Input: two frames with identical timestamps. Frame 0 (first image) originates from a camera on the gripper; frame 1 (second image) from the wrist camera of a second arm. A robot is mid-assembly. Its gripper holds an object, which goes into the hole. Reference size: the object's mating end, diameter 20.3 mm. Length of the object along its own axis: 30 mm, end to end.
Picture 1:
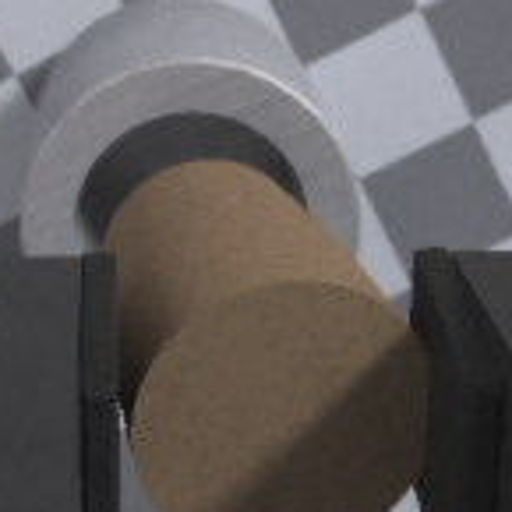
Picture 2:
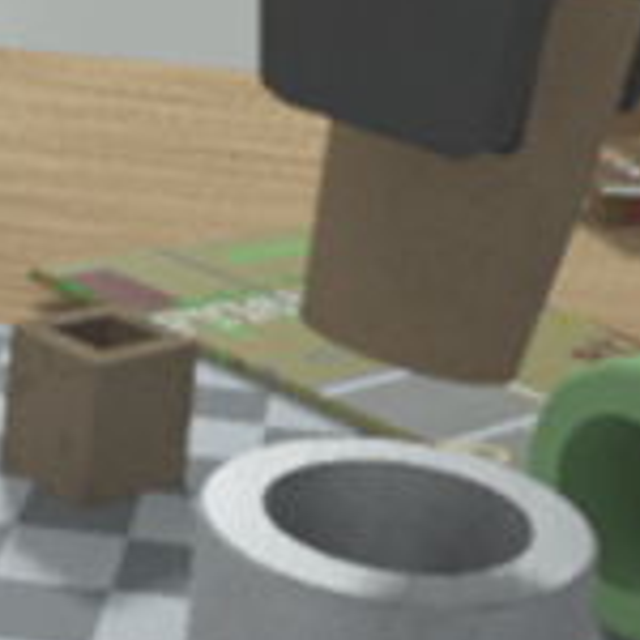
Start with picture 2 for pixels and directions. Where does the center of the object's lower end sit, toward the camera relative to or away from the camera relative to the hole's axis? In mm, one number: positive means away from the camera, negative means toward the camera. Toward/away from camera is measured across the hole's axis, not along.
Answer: 1
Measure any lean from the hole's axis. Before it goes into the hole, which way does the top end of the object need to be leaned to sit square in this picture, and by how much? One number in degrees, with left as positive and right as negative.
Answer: 9°
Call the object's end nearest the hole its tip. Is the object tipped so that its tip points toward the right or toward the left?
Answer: Its tip points toward the left.
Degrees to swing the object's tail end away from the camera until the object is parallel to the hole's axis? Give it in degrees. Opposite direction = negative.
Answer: -5
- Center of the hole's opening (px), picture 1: [191, 227]
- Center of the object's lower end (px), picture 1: [203, 257]
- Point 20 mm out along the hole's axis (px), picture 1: [202, 294]
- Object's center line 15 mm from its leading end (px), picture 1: [241, 334]
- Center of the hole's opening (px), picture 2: [397, 512]
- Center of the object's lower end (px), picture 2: [406, 343]
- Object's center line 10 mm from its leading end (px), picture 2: [441, 215]
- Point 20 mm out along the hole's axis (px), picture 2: [424, 252]
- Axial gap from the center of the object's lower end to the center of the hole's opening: 13 mm
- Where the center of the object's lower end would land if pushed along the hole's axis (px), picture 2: [389, 507]
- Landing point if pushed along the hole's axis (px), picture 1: [196, 217]
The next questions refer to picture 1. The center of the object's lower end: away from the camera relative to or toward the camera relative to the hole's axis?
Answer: Toward
